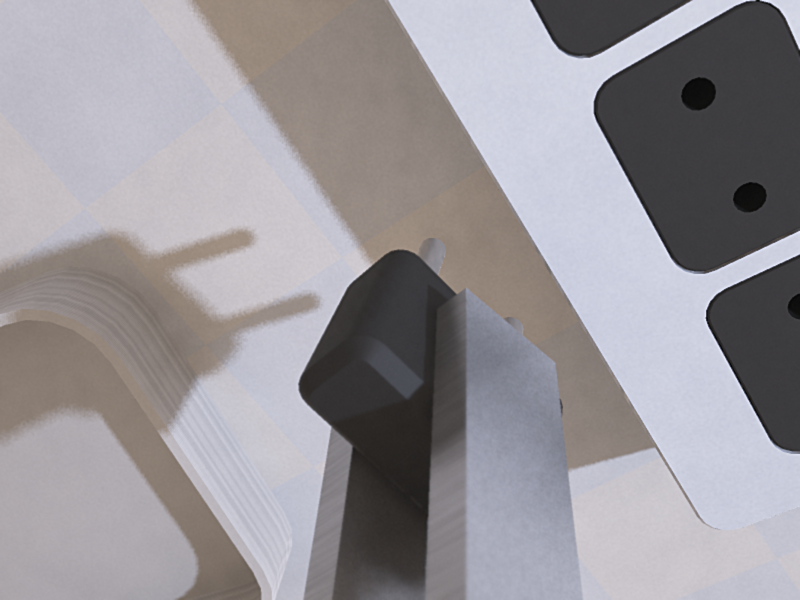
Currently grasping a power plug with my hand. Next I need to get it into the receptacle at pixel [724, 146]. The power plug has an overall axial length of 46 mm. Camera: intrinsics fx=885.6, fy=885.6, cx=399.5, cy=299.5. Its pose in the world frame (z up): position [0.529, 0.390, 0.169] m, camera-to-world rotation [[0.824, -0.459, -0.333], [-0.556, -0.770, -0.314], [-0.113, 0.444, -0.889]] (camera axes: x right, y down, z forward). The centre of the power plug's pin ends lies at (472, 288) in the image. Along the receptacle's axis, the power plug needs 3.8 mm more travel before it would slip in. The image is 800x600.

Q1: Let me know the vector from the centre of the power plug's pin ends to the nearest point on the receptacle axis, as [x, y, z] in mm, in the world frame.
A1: [44.9, -0.9, 0.0]
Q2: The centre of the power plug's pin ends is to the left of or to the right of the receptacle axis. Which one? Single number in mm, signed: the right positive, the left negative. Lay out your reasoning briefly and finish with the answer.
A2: Leading end at (472, 288), receptacle at (724, 146)
Gap along the axis ≈ 3.8 mm
Pushed straight in, it lands at (473, 278)
Its miss has a component of 273.3 px to the left
Scale that way ≈ 6.33 px/mm
Offset = 273.3 / 6.33 = 43.2 mm
Answer: -43.2
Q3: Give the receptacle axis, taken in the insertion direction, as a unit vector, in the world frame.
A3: [0.00, 0.00, -1.00]
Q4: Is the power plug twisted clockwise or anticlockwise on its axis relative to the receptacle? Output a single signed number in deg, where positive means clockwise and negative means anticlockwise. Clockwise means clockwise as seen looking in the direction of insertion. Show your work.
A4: Across its leading end, its midline runs from (424, 239) to (518, 334)
Matched to the receptacle, that would run from (436, 232) to (506, 341)
So it's rolled about 12° anticlockwise
Answer: -12
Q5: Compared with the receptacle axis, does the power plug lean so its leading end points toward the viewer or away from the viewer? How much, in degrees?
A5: Toward, 2°
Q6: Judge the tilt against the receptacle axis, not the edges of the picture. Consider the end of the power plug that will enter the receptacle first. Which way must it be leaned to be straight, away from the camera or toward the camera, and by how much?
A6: Away from the camera, 2°
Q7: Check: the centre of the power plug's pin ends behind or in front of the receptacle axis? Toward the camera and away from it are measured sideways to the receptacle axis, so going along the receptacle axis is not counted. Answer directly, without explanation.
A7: Behind
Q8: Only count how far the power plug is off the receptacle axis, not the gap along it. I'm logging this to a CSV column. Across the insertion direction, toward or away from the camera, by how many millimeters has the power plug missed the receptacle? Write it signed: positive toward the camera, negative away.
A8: -12.3
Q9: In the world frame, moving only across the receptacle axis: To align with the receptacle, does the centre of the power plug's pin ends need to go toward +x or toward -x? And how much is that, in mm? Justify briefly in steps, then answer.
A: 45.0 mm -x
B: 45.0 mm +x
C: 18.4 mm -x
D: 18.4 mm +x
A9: Move to the right ≈ 43.2 mm, along [0.96, -0.29, 0.00]
Move away from the viewer ≈ -12.3 mm, along [-0.29, -0.96, 0.00]
x: 43.2 × 0.96 + -12.3 × -0.29 = 45.0 mm
Answer: B
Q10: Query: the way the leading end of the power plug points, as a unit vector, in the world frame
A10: [0.10, 0.00, -0.99]
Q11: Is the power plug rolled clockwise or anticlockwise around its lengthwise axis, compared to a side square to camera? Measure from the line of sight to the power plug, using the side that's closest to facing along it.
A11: Clockwise
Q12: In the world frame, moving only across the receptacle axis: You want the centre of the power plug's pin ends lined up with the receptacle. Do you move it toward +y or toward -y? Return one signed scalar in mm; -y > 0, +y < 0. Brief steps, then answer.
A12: Move to the right ≈ 43.2 mm, along [0.96, -0.29, 0.00]
Move away from the viewer ≈ -12.3 mm, along [-0.29, -0.96, 0.00]
y: 43.2 × -0.29 + -12.3 × -0.96 = -0.7 mm
Answer: 0.7
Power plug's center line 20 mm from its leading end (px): (455, 352)
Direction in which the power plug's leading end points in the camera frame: [0.20, -0.49, 0.85]
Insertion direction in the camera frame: [0.11, -0.44, 0.89]
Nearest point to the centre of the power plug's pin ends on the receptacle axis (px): (730, 154)
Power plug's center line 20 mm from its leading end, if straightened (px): (467, 347)
